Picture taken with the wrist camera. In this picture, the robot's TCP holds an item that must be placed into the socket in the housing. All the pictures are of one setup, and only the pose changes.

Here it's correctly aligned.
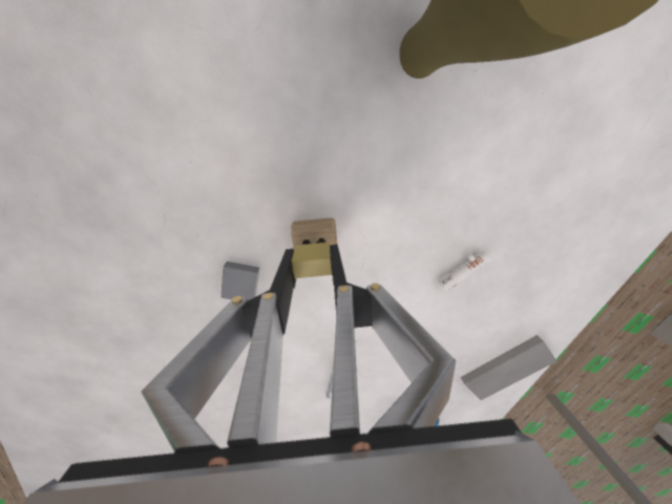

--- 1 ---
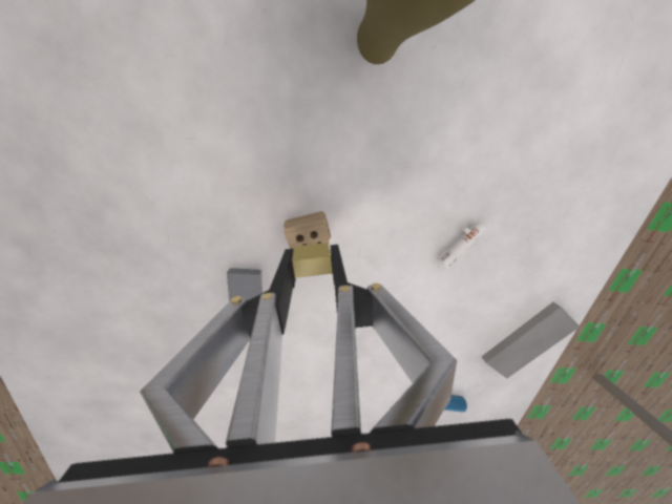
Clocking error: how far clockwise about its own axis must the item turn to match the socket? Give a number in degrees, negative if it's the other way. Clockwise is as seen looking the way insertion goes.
-9
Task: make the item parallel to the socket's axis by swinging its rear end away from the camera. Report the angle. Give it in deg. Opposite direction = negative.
1
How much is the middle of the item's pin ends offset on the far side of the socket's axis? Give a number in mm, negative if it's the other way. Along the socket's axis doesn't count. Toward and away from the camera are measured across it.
2.6
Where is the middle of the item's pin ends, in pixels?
[312, 245]
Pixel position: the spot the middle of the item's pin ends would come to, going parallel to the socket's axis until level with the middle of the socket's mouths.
[312, 240]

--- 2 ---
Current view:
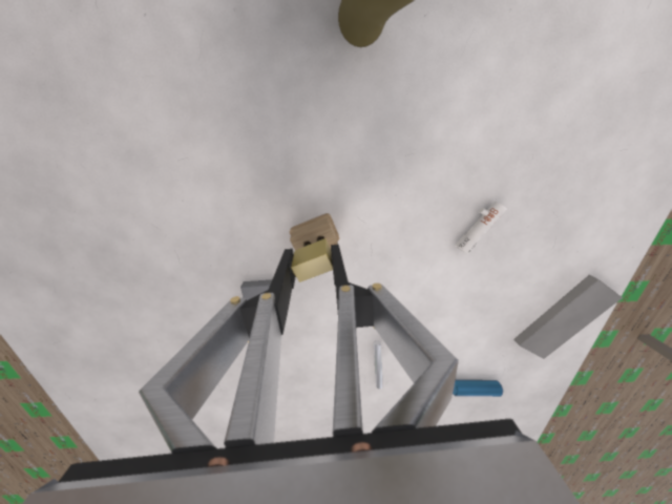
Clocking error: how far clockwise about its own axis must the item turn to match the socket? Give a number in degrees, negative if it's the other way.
0
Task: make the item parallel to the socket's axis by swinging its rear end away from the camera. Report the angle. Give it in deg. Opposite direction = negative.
0
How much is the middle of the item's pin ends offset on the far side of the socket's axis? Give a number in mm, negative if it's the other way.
0.1
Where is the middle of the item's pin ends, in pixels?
[314, 243]
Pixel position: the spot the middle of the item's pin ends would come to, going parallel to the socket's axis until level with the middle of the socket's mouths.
[314, 243]

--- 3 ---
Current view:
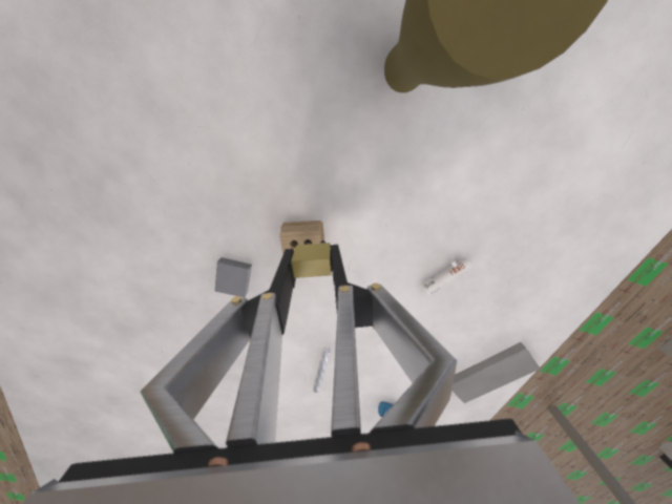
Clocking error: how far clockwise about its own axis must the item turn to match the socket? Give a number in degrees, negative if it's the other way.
1
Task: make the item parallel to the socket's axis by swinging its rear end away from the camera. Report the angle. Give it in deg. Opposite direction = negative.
0
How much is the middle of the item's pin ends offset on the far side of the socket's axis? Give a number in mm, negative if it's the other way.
-9.1
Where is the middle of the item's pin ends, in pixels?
[315, 243]
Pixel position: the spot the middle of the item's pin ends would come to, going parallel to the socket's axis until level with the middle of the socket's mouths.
[316, 237]

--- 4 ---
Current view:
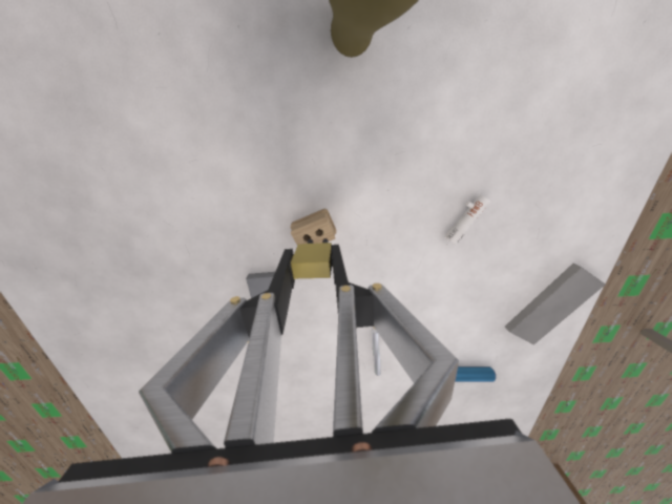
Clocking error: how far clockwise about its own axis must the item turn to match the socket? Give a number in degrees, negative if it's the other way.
-18
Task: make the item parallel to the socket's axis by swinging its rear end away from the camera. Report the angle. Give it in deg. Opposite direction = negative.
-7
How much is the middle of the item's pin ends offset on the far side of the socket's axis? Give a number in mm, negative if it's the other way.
-4.0
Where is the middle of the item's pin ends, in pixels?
[318, 241]
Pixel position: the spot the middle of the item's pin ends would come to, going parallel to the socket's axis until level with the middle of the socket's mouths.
[318, 231]

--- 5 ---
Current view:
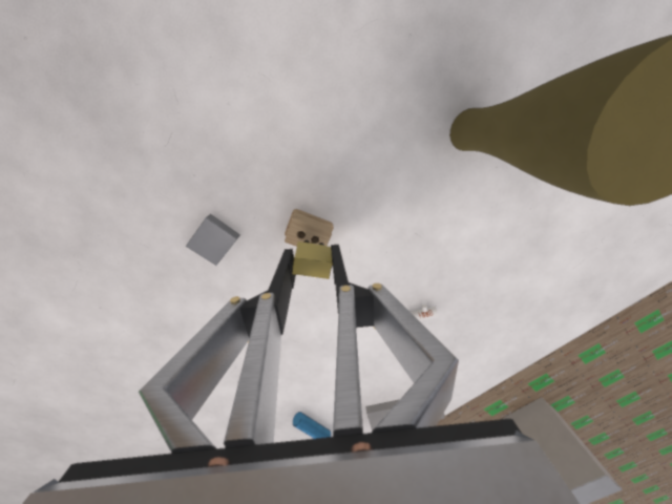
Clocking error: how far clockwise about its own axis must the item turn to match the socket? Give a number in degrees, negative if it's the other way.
12
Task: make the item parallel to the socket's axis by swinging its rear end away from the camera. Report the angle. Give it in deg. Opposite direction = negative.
0
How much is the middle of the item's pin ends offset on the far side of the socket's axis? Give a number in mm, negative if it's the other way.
2.2
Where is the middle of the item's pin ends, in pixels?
[314, 243]
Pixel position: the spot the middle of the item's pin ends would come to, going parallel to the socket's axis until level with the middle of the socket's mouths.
[314, 240]

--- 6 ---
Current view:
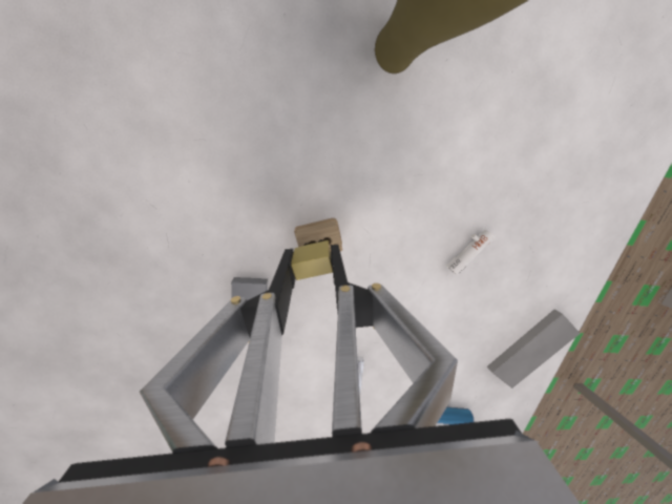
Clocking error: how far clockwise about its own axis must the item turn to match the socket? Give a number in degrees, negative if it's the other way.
0
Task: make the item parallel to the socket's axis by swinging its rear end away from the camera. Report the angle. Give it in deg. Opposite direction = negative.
-5
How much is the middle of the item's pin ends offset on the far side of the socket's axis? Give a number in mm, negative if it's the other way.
-0.7
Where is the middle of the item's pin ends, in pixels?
[313, 243]
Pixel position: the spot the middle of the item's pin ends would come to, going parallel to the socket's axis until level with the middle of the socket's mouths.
[313, 243]

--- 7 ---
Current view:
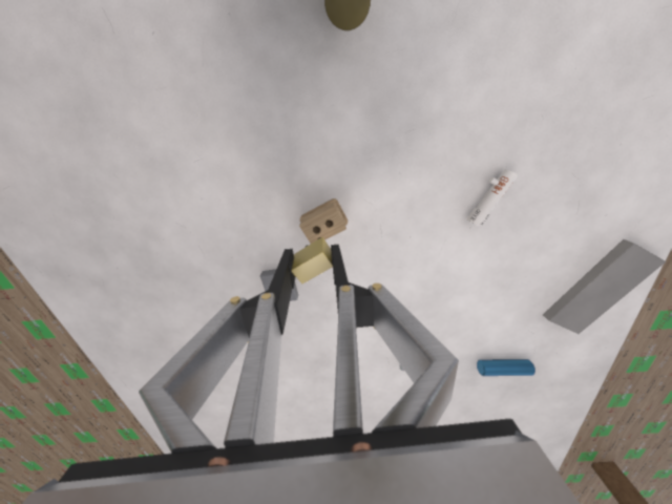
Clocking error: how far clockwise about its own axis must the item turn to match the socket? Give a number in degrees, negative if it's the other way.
3
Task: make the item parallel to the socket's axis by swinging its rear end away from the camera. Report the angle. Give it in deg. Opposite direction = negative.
1
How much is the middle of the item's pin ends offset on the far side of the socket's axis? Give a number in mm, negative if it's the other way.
9.5
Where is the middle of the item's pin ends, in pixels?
[313, 243]
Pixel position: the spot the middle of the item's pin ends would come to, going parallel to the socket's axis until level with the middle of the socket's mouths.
[315, 236]
